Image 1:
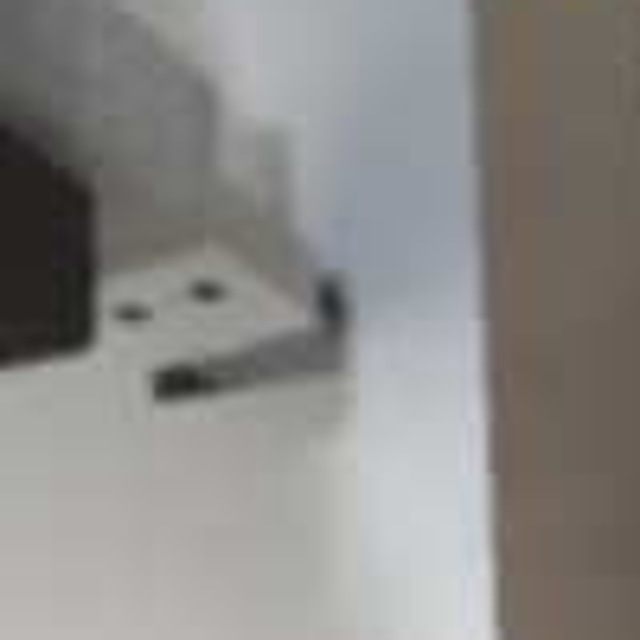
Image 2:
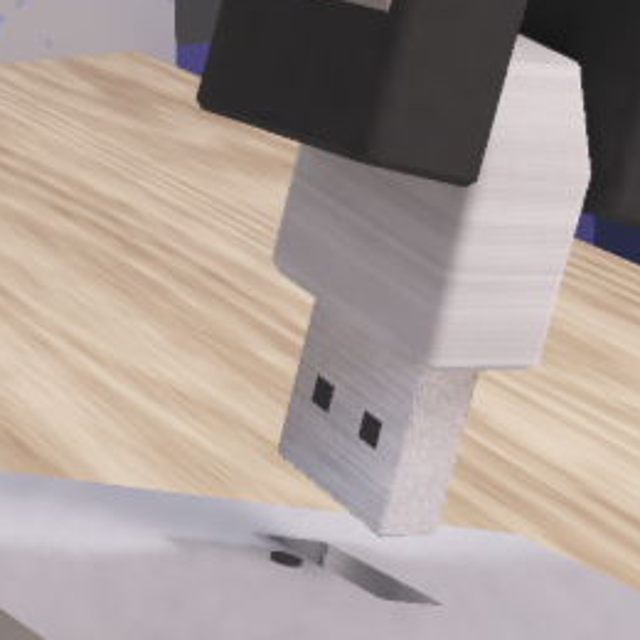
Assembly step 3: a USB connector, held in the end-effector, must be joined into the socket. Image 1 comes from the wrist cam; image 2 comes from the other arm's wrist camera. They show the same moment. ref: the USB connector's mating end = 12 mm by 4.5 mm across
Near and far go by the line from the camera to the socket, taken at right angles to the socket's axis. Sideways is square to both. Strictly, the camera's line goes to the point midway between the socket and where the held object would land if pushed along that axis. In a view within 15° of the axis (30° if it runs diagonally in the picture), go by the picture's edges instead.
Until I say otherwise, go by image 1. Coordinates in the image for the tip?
[234, 313]
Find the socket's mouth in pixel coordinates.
[245, 346]
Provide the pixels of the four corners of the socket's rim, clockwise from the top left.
[149, 321], [340, 285], [343, 372], [152, 406]
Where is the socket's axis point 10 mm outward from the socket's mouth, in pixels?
[158, 283]
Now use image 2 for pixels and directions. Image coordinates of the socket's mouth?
[352, 569]
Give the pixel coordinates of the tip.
[353, 493]
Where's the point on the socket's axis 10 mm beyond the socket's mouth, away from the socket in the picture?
[393, 415]
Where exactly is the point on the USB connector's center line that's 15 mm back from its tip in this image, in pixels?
[411, 272]
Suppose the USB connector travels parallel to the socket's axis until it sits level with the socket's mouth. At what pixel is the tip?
[336, 560]
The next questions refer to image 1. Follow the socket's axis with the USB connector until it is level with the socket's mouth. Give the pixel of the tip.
[270, 340]
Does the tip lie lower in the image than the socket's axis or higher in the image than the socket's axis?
Higher
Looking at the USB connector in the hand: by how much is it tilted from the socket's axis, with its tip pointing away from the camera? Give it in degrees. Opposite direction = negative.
-12.4
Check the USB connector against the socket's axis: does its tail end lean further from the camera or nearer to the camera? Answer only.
Further
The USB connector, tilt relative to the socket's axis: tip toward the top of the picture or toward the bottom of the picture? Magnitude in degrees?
Down, 0.3°
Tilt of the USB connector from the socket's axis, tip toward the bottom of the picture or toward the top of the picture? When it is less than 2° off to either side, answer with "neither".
neither
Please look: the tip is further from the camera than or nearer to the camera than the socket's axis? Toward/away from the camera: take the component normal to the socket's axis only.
Nearer
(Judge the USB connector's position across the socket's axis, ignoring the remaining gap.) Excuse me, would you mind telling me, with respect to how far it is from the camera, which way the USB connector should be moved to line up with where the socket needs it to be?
Farther from the camera
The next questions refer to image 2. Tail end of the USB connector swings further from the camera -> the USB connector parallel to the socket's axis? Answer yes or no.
Yes
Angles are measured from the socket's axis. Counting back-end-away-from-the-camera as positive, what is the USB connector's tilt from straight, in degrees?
-12.4 degrees
